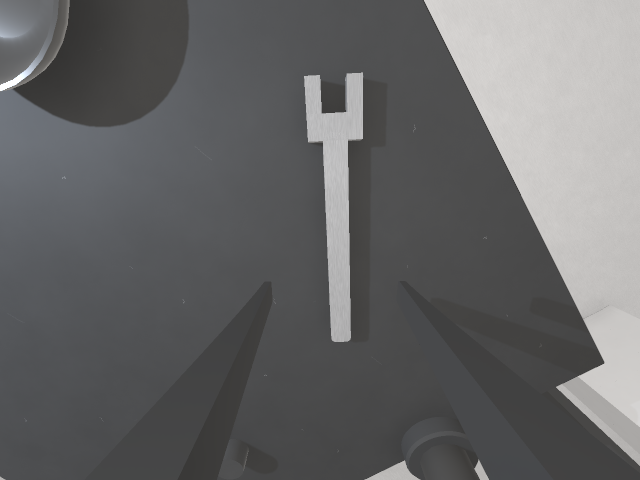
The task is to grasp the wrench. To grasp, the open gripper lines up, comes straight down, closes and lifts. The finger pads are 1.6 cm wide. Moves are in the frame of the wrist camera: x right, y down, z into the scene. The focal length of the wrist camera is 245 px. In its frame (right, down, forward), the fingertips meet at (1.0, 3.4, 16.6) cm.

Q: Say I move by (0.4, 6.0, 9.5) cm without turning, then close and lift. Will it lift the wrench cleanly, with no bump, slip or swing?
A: No

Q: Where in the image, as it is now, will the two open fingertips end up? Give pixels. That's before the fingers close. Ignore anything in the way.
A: (293, 329) and (372, 328)

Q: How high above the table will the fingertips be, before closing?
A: 0.3 cm

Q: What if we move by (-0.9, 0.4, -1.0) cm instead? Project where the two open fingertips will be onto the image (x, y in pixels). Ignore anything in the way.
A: (254, 300) and (387, 299)

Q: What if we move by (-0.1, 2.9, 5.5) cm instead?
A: (282, 310) and (376, 309)

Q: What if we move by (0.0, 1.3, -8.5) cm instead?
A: (222, 381) and (476, 380)

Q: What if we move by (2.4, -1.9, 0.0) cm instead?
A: (306, 263) and (431, 262)
